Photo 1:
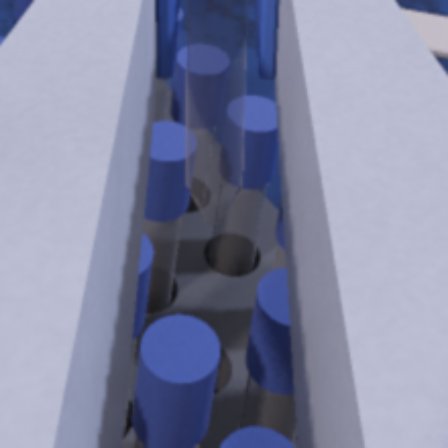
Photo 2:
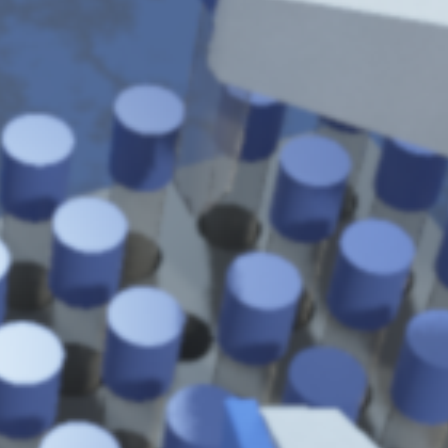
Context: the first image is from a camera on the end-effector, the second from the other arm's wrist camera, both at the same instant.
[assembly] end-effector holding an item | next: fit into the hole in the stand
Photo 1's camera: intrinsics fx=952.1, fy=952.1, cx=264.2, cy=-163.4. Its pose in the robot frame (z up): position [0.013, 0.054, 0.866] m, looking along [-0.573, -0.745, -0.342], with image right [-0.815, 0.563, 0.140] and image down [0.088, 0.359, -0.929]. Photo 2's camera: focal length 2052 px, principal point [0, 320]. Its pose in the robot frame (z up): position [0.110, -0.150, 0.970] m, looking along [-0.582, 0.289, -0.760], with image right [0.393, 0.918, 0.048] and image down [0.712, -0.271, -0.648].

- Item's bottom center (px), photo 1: [213, 221]
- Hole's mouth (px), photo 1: [199, 367]
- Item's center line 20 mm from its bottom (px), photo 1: [215, 112]
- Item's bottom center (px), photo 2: [195, 211]
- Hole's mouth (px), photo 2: [179, 336]
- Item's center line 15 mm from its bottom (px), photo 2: [208, 143]
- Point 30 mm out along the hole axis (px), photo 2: [203, 200]
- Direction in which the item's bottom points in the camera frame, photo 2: [-0.04, 0.56, 0.83]
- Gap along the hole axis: 28.8 mm
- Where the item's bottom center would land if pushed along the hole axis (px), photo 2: [172, 342]
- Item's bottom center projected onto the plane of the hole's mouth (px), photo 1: [192, 362]
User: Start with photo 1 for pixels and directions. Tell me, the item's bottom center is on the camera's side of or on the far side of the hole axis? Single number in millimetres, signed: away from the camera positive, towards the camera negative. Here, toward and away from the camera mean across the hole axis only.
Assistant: 0.7
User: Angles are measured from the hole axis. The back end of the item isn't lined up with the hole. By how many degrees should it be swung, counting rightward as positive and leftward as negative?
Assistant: +6°
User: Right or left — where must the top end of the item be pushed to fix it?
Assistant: It must be pushed to the right.
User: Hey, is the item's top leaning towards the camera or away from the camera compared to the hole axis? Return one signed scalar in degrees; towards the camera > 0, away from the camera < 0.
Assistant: 1
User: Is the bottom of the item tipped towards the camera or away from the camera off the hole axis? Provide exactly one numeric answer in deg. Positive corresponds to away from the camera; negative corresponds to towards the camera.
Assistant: 1
